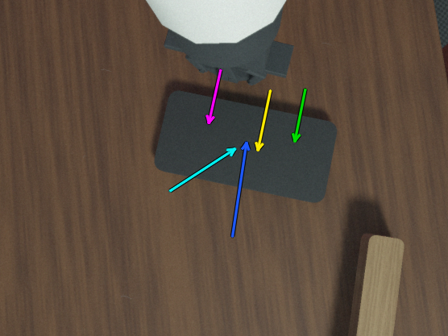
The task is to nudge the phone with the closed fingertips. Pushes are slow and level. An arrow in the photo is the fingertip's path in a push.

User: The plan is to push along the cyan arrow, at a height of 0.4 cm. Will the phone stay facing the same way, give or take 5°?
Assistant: No.
